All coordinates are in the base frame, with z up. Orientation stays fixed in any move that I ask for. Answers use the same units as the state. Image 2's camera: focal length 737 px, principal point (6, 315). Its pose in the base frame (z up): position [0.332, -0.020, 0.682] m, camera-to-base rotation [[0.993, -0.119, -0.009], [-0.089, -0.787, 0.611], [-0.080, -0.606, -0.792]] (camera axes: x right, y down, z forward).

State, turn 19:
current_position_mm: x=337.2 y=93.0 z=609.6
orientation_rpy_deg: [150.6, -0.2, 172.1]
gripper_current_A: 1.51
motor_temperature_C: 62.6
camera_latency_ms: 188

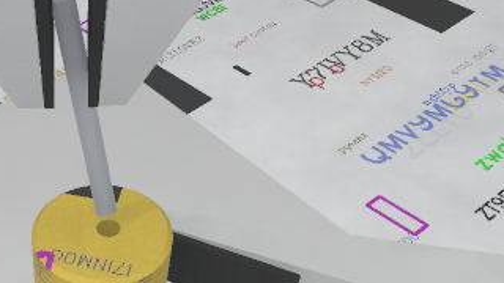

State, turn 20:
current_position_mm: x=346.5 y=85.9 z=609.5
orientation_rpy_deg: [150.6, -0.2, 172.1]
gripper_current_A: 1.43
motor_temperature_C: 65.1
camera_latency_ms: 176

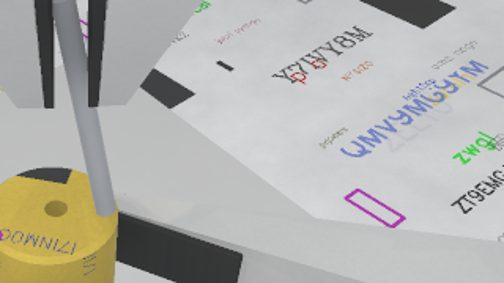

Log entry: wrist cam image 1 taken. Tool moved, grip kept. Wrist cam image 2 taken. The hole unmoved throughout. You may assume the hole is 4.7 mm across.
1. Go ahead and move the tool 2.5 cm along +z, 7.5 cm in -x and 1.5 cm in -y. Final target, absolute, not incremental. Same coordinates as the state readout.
x=271.5 y=70.9 z=634.5
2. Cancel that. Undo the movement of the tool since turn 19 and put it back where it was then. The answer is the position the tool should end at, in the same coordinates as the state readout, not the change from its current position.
x=337.2 y=93.0 z=609.6
